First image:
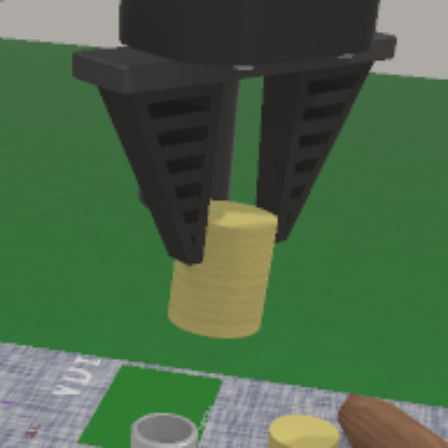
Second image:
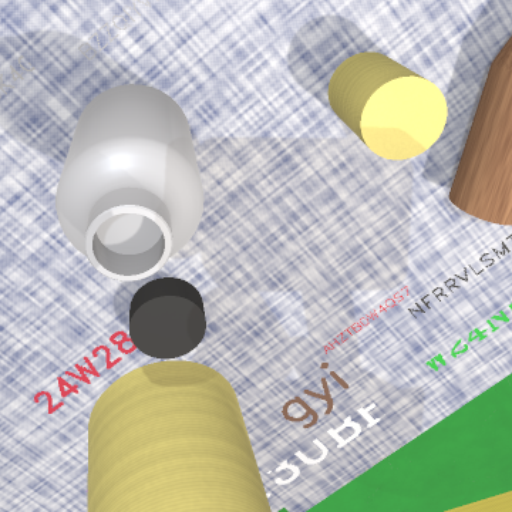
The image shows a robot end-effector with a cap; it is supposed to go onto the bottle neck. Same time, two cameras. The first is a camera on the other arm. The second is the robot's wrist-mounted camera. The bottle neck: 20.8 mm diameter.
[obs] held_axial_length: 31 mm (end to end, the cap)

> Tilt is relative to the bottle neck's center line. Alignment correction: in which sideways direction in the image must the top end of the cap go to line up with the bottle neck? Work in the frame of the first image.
Left

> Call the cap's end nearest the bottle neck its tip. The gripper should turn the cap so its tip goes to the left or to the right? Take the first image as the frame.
So the tip goes to the right.

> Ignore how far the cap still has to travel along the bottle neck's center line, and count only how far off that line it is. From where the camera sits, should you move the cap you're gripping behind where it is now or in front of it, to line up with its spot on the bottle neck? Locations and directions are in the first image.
Behind

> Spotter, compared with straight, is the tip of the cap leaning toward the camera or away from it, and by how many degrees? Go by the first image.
Toward the camera, 3°

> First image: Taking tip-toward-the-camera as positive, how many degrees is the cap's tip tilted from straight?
3 degrees

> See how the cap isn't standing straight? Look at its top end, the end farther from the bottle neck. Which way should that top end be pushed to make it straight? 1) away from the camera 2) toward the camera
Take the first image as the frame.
2

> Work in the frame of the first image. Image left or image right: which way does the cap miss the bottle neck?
Image right
